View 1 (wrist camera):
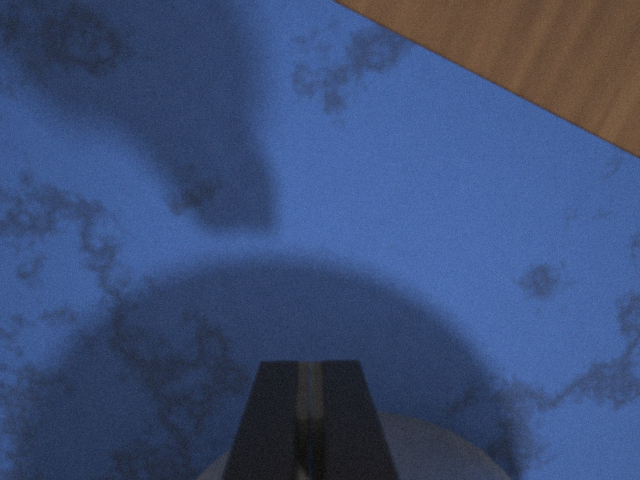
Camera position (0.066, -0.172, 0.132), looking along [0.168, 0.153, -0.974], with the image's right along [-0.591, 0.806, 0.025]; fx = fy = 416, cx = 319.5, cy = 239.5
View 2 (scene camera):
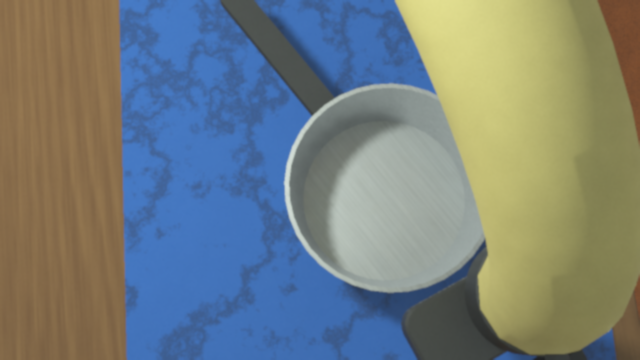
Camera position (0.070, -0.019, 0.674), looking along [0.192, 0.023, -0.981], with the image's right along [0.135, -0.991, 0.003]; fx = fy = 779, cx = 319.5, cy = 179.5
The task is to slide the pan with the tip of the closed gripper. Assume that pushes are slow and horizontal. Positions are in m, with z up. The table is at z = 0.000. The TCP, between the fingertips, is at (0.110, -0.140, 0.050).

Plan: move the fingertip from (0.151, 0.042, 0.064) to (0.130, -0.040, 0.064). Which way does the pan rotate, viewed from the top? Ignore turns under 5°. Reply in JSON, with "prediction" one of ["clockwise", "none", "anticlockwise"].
{"prediction": "anticlockwise"}

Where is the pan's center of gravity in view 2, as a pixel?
(380, 188)
